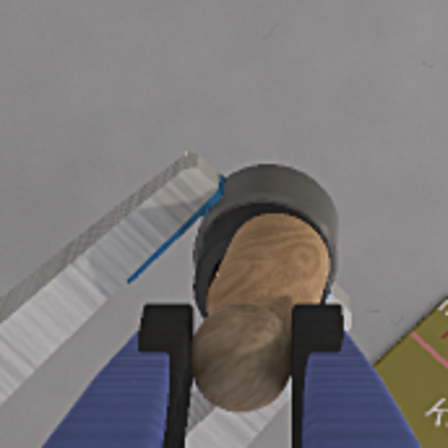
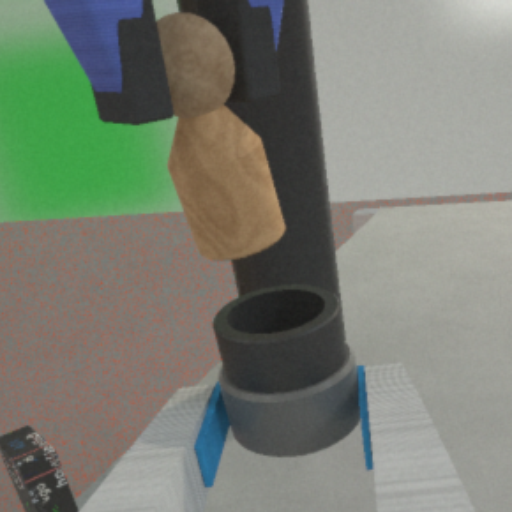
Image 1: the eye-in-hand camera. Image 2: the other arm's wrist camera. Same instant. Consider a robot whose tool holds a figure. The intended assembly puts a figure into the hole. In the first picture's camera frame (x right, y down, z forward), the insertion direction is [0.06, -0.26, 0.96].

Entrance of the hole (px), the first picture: (259, 290)
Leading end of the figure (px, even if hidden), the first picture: (279, 258)
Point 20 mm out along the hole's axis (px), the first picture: (248, 356)
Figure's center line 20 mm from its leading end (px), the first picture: (255, 322)
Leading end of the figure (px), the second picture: (242, 240)
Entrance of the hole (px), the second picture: (276, 310)
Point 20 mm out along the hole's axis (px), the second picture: (253, 198)
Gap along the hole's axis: 9.7 mm
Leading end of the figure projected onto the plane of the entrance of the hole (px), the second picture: (252, 289)
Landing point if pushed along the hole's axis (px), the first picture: (283, 230)

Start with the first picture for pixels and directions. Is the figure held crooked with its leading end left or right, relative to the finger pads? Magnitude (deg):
10° right

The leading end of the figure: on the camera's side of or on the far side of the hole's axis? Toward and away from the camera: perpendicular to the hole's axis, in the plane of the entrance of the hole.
Camera's side
